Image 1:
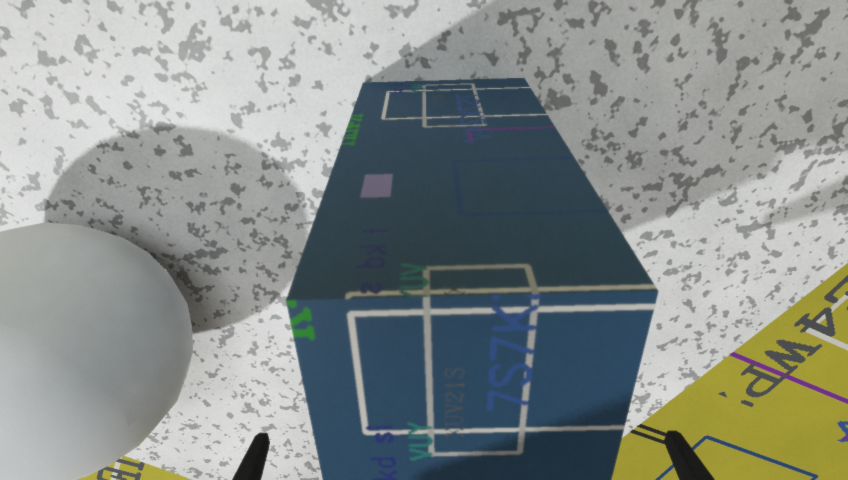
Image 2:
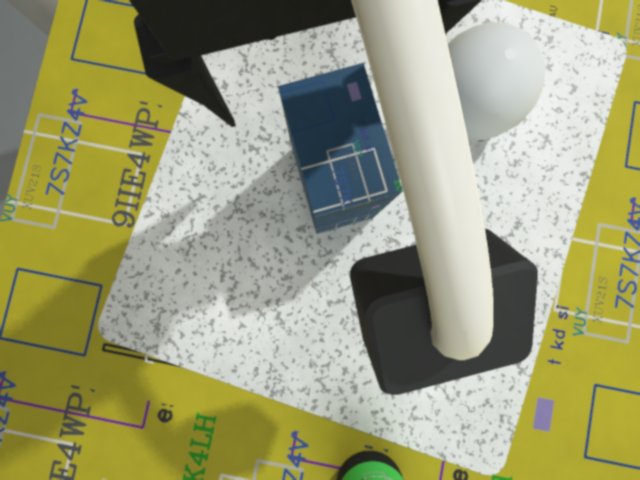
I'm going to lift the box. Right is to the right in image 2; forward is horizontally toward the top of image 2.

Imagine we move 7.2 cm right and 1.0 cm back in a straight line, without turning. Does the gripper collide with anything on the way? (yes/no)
yes
